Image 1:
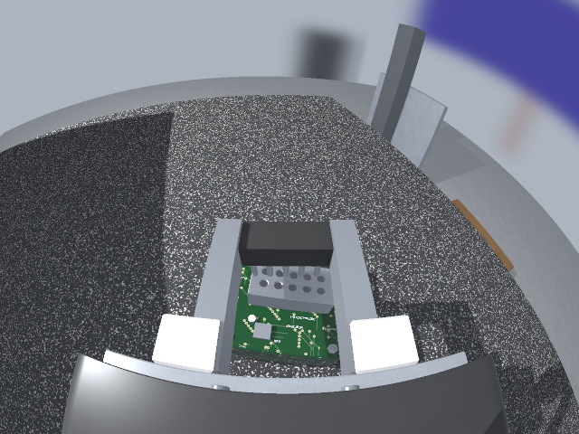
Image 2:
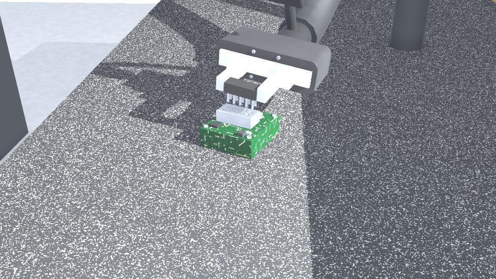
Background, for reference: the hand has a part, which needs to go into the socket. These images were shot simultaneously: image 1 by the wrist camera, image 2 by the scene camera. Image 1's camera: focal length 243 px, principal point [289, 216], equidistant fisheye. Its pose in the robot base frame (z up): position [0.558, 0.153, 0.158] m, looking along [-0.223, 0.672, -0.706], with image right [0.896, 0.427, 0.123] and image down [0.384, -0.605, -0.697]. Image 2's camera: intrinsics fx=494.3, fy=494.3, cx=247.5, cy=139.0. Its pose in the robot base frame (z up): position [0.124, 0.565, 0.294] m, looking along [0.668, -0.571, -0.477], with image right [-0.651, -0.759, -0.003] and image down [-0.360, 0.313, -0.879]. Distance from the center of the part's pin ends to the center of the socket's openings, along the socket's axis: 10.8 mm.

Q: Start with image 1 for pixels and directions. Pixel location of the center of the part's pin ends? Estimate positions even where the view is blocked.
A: [285, 267]

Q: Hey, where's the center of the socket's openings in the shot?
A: [293, 281]

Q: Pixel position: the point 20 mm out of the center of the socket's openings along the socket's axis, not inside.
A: [298, 261]

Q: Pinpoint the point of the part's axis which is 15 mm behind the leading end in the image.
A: [285, 250]

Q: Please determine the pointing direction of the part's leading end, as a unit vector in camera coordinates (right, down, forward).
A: [-0.01, 0.73, 0.68]

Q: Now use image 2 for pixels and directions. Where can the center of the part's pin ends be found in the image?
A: [241, 103]

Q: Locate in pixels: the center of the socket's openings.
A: [237, 110]

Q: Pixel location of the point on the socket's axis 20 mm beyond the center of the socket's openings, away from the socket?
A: [237, 95]

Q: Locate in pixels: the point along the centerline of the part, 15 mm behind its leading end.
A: [242, 92]

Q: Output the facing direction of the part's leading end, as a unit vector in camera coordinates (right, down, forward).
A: [-0.08, 0.84, 0.54]

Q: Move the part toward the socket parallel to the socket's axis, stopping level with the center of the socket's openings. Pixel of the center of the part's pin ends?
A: [241, 111]

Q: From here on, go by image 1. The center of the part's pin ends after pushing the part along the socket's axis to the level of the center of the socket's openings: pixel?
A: [283, 278]

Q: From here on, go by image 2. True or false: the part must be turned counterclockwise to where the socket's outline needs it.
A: False

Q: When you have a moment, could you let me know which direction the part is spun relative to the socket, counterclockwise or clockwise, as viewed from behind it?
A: Counterclockwise

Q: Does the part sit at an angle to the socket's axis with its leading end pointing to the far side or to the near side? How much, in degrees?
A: far side, 5 degrees

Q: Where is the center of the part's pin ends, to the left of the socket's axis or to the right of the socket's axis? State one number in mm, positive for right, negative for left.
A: 4.3

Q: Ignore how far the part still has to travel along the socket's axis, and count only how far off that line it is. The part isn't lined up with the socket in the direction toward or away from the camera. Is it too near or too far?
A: Too near

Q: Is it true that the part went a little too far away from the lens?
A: No
